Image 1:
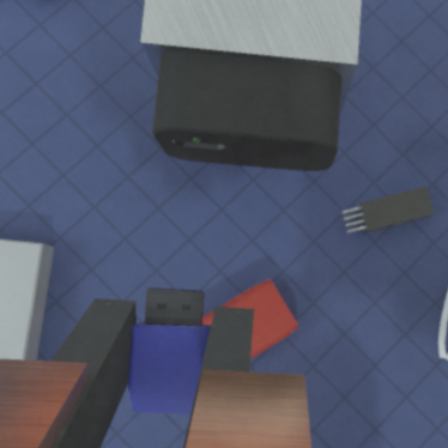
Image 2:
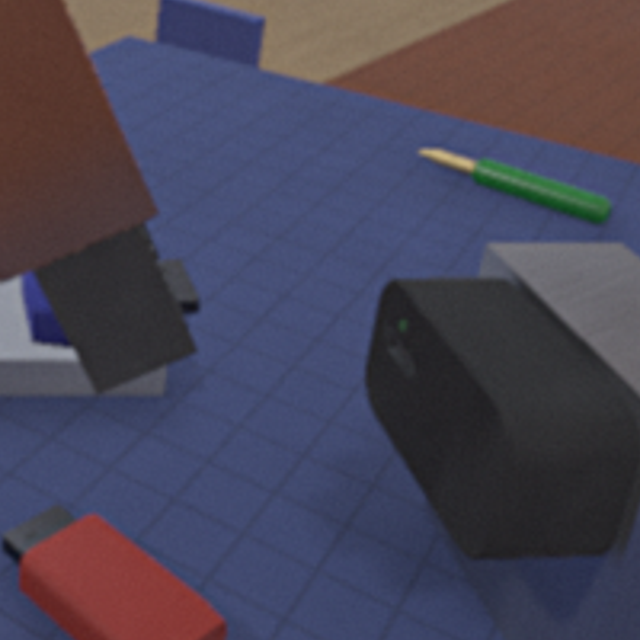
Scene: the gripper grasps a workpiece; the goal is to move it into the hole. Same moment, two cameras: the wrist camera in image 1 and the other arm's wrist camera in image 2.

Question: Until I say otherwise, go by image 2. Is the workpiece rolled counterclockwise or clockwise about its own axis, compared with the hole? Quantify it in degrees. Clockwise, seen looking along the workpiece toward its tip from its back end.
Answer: clockwise, 2°
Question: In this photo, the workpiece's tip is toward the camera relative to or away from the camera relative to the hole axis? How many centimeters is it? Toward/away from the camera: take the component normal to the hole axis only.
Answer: toward, 0.7 cm
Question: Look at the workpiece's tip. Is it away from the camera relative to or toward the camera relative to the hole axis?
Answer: toward
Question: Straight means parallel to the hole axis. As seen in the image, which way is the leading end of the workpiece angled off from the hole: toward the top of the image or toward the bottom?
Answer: top
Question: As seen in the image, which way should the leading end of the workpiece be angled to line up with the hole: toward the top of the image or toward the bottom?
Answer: bottom
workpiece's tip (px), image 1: (176, 289)
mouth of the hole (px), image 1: (199, 145)
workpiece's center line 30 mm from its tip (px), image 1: (168, 407)
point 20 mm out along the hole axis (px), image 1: (193, 213)
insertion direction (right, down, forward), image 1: [0.07, -0.99, 0.11]
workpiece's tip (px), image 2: (190, 288)
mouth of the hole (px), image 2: (399, 350)
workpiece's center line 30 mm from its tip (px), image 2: (29, 302)
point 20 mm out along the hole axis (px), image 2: (298, 351)
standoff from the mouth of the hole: 4.3 cm
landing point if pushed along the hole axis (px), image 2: (412, 287)
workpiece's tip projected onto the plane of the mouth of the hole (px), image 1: (191, 129)
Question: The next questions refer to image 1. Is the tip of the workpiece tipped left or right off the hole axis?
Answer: left
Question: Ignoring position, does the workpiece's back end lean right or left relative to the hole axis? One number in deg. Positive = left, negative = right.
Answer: -2
